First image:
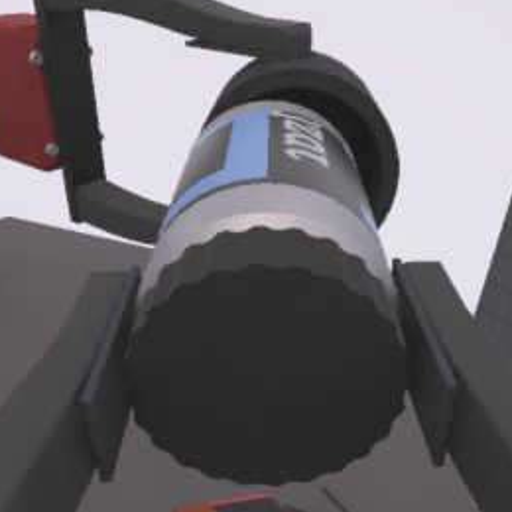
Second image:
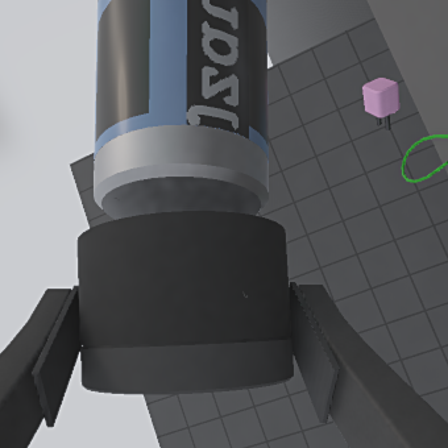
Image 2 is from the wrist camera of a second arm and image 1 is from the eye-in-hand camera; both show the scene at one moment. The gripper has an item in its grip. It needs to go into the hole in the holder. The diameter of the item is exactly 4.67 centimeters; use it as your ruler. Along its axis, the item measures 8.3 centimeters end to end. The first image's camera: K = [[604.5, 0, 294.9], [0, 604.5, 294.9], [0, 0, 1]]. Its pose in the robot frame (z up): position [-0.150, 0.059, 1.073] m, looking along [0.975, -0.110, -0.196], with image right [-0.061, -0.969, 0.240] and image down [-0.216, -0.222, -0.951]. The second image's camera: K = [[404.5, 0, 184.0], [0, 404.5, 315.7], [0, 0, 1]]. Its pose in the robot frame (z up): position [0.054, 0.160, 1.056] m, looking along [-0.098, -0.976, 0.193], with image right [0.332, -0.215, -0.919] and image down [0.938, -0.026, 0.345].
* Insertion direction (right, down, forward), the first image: [-0.01, -0.49, 0.87]

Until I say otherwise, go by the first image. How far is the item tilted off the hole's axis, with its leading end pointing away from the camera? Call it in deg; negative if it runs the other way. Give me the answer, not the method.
-3

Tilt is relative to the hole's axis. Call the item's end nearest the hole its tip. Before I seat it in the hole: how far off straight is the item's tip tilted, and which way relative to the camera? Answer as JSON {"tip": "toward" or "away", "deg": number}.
{"tip": "toward", "deg": 3}

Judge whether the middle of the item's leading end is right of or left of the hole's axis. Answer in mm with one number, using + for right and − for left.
-6.8
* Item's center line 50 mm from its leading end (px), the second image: (182, 35)
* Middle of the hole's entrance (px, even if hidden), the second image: (181, 242)
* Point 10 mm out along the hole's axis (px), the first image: (296, 189)
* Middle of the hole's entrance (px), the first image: (296, 177)
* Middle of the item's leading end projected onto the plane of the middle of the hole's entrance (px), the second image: (182, 236)
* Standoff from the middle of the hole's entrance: 7.5 mm
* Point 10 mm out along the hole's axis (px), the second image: (179, 208)
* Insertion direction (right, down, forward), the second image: [0.05, 1.00, -0.05]
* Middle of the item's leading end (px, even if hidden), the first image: (271, 186)
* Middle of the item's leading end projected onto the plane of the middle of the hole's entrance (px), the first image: (271, 177)
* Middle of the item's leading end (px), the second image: (181, 209)
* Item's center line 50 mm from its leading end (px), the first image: (269, 281)
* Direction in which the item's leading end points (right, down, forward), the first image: [-0.03, -0.53, 0.85]
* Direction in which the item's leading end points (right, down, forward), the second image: [0.00, 1.00, -0.08]
